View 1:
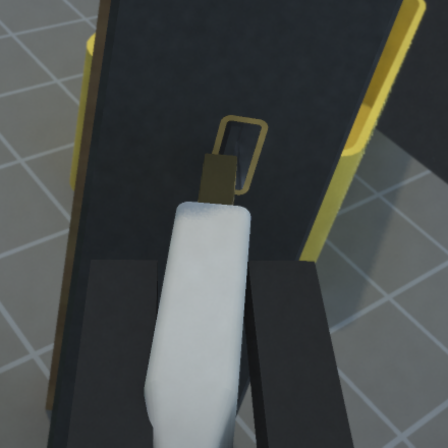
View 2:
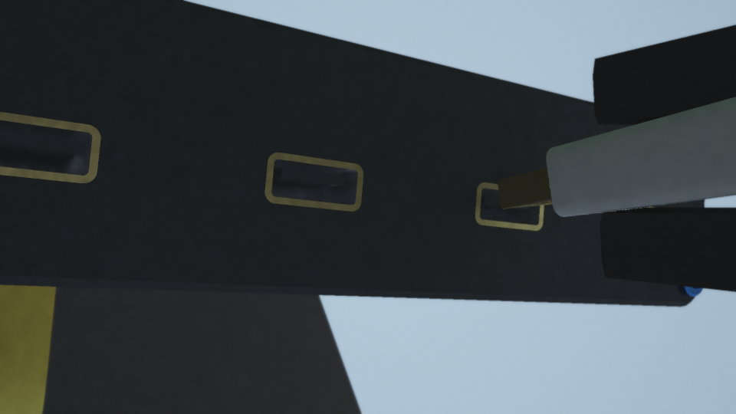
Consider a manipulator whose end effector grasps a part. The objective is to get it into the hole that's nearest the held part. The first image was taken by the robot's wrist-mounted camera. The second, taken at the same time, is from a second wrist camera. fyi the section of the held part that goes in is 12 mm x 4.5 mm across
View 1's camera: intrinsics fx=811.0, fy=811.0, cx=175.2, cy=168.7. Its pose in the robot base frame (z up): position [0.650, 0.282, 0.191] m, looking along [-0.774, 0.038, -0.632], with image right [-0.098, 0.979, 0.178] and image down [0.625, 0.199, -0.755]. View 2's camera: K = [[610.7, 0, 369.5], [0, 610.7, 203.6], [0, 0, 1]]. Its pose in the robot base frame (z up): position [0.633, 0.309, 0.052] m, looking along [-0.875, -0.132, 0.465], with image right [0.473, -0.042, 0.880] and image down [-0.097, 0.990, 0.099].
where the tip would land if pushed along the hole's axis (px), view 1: (218, 162)
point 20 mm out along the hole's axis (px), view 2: (610, 205)
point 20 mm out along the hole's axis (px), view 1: (241, 255)
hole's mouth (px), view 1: (235, 156)
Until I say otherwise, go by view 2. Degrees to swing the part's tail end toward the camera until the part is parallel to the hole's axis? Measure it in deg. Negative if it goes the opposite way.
0
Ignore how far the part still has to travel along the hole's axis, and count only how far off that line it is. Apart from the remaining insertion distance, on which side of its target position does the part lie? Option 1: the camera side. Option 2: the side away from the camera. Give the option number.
1
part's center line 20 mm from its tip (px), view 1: (206, 291)
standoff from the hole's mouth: 5 mm
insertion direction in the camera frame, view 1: [0.02, -0.64, 0.77]
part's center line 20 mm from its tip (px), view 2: (637, 170)
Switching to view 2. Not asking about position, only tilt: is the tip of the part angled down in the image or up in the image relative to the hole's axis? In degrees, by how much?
down, 6°
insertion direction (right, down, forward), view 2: [-0.47, 0.01, 0.88]
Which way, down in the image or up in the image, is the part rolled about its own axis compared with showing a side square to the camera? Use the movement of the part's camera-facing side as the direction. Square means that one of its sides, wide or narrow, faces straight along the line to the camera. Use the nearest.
up
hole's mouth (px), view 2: (510, 207)
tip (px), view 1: (219, 186)
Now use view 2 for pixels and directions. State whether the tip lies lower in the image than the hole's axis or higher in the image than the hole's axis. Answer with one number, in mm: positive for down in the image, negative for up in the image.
-2
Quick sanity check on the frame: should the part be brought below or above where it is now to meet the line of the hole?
Below
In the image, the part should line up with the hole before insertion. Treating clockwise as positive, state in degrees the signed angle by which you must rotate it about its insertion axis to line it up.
+10°
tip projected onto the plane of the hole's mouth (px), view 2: (504, 193)
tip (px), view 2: (527, 192)
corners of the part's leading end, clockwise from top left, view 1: (204, 152), (237, 154), (233, 219), (202, 216)
